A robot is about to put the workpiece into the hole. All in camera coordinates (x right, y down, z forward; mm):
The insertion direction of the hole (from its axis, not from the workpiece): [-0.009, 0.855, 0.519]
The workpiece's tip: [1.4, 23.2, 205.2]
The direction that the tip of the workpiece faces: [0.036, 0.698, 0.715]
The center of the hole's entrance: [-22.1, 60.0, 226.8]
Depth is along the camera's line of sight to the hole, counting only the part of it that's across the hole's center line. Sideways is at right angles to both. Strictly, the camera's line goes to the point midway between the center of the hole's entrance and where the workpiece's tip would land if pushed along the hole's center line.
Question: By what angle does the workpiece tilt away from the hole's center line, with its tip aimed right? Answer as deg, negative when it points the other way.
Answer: 3.3

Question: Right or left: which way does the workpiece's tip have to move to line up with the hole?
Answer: Left

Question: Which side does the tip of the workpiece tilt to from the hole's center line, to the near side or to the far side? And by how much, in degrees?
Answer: 14.3° to the far side
